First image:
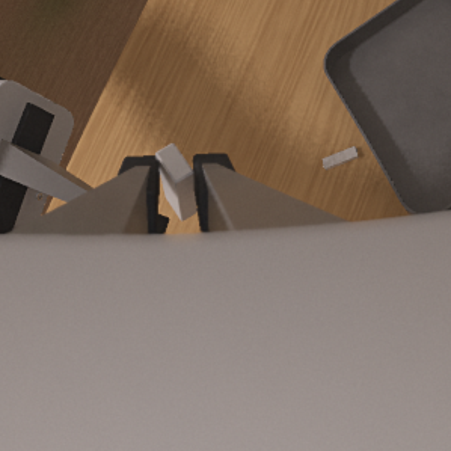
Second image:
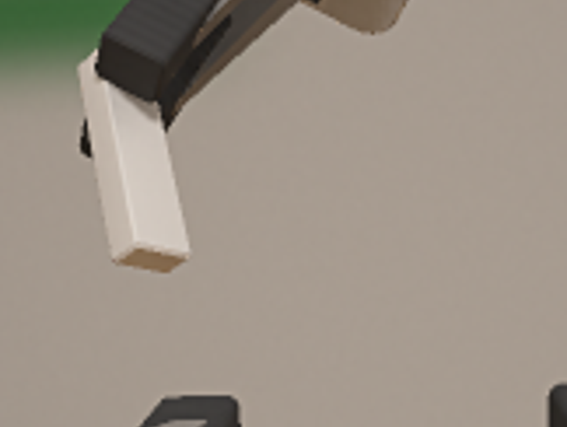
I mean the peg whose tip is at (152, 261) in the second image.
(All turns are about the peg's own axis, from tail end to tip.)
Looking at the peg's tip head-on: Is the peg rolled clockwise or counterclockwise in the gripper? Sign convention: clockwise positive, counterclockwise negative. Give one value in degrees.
30

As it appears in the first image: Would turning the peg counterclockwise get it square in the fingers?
no

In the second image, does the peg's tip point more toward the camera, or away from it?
toward

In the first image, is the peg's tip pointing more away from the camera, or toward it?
away

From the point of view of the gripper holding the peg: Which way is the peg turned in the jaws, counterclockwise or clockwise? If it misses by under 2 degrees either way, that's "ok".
counterclockwise
